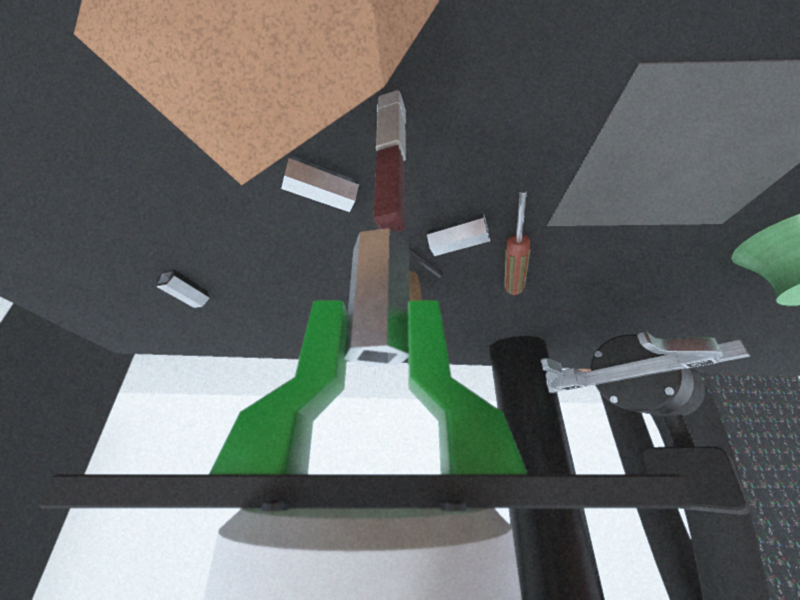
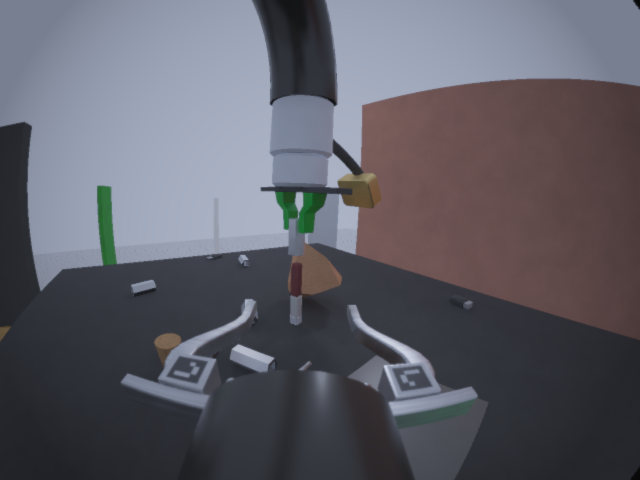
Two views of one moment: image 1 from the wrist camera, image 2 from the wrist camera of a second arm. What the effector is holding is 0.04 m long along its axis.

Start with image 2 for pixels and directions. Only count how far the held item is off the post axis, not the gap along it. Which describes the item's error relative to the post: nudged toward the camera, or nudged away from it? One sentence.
It's nudged away from the camera.
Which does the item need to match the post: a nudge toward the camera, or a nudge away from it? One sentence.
It needs a nudge toward the camera.
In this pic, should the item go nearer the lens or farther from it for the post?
Nearer
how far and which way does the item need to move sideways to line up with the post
0.7 mm right
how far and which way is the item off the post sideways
0.7 mm left
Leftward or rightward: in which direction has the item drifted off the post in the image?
Leftward
